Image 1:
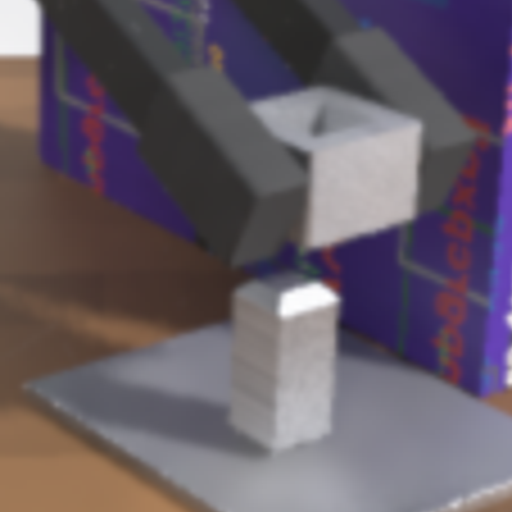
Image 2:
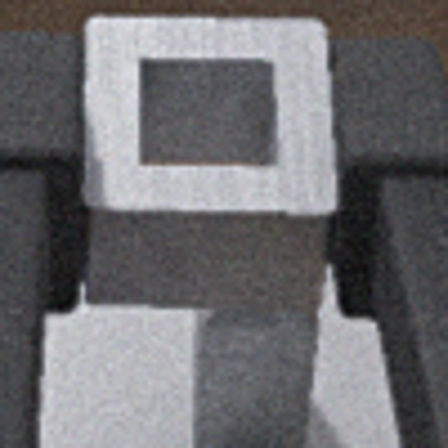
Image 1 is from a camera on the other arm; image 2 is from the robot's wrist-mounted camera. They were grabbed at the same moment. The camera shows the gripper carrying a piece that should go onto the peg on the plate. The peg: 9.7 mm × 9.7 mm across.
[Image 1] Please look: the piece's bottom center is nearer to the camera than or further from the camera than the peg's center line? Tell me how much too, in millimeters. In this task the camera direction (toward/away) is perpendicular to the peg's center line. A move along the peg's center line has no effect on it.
further, 4.0 mm
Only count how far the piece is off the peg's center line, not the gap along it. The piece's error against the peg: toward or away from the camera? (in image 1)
Away
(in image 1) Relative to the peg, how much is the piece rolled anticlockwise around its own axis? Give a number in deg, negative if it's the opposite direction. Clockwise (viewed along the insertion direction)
0
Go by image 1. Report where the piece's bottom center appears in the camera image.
(315,212)
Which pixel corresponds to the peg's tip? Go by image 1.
(286,282)
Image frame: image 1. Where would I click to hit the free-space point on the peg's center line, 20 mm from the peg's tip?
(292,136)
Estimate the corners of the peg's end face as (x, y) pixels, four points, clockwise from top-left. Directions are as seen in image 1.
(254,280), (289,270), (318,284), (283,294)
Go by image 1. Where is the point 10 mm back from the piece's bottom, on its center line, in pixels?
(318,139)
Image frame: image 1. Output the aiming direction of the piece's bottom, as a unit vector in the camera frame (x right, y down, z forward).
[0.01, 0.89, 0.46]
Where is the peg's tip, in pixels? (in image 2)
(260,267)
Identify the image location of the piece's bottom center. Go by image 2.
(200,213)
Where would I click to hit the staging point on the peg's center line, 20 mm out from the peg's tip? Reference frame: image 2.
(274,114)
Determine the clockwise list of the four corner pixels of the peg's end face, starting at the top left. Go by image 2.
(223,237), (294,238), (297,297), (224,296)
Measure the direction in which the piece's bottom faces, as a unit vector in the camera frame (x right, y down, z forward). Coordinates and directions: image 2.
[0.00, 0.70, 0.71]
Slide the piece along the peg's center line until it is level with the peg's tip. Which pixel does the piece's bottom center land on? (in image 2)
(197,273)
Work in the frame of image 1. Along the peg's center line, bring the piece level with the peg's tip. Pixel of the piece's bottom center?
(312,271)
